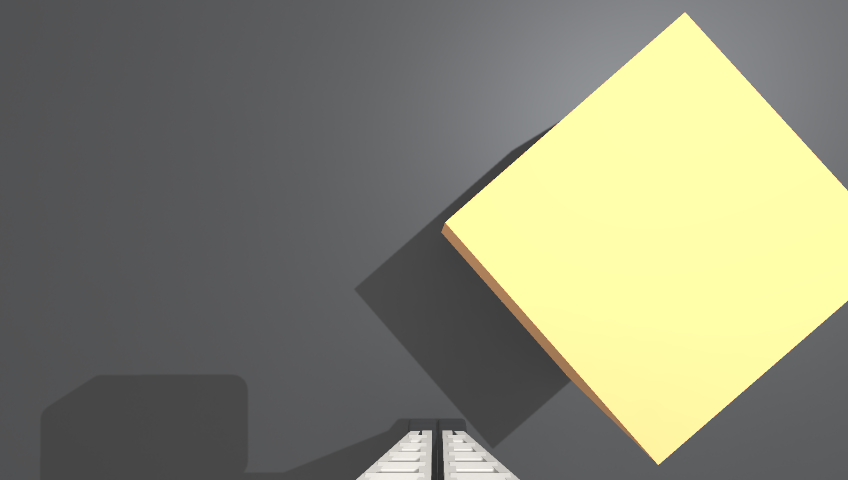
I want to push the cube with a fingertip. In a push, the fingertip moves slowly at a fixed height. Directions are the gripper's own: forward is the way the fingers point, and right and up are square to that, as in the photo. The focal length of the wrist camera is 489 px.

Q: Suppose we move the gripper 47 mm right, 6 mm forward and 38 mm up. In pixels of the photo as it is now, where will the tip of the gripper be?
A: [599, 297]

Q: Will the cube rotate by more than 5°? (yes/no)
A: yes

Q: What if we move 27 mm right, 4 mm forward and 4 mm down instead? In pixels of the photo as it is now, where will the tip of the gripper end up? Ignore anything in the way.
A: [526, 437]

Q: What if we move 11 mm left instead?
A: [398, 432]

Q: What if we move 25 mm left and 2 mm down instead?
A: [350, 438]
